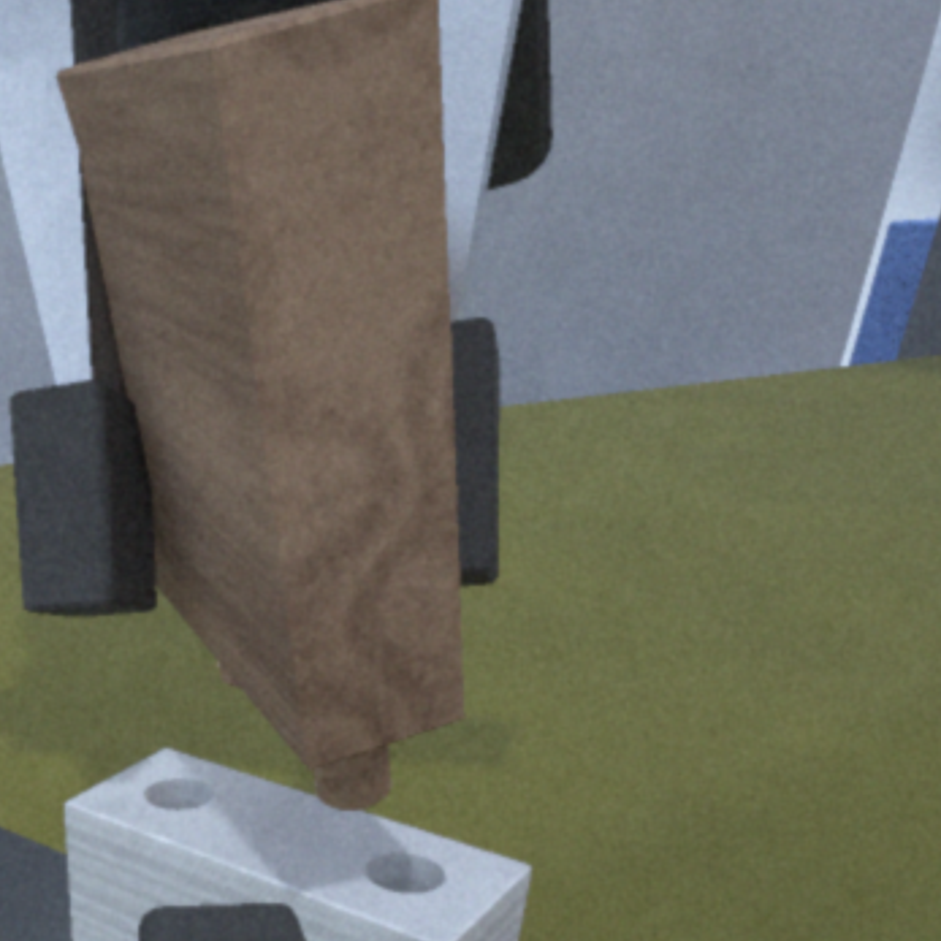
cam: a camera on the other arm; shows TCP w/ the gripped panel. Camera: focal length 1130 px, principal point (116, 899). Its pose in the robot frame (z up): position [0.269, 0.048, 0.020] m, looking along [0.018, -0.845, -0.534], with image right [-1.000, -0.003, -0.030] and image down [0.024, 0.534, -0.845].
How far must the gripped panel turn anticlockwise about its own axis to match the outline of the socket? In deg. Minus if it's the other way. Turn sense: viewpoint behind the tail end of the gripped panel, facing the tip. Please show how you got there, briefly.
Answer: Across its tip, its midline runs from (267, 738) to (327, 719)
Matched to the socket, that would run from (280, 744) to (315, 713)
So it's rolled about 36° clockwise
Answer: 36
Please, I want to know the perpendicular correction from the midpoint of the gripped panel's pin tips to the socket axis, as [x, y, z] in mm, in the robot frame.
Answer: [1.3, 3.0, 0.0]
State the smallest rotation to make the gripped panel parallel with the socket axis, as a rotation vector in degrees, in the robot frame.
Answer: [5, -11, 0]
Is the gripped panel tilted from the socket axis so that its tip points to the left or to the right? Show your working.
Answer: Tip at (297, 728)
50 mm back along its center line: (225, 200)
If it were straight, that would be at (331, 181)
The difference has a component of 102.7 px to the left
At about 12.13 px/mm, that's 102.7 / 12.13 = 8.5 mm
Its tail end leans asin(8.5 / 50) = 10° that way, so its tip points to the right
Answer: right
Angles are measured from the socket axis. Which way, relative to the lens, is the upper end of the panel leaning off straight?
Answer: Toward the lens
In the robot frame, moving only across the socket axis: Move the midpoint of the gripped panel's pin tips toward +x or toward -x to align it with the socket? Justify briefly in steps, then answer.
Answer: Move to the right ≈ -0.8 mm, along [-0.99, 0.15, 0.00]
Move away from the viewer ≈ -3.2 mm, along [-0.15, -0.99, 0.00]
x: -0.8 × -0.99 + -3.2 × -0.15 = 1.3 mm
Answer: +x
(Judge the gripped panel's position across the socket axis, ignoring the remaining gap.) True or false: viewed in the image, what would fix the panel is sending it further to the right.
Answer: False
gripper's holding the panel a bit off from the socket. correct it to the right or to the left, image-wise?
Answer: to the left
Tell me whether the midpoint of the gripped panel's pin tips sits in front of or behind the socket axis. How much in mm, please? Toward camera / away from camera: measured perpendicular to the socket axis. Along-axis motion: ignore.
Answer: behind, 3.2 mm
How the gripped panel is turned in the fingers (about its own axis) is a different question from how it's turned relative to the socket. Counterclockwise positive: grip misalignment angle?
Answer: +31°
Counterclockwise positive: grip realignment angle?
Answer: -31°
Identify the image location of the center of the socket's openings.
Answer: (284, 830)
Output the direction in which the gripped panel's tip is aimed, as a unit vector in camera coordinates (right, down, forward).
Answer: [0.21, 0.77, 0.59]
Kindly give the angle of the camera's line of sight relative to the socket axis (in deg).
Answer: 61 deg
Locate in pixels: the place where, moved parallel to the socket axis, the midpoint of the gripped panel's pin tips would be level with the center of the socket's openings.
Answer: (292, 817)
